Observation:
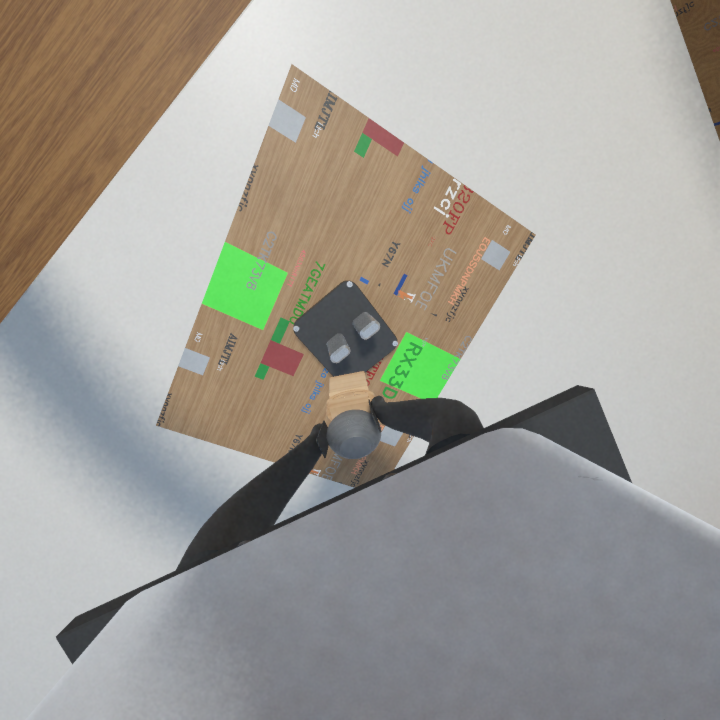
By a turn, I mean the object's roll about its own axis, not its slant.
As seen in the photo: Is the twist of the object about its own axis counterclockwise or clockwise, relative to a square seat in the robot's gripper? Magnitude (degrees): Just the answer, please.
clockwise, 13.8°
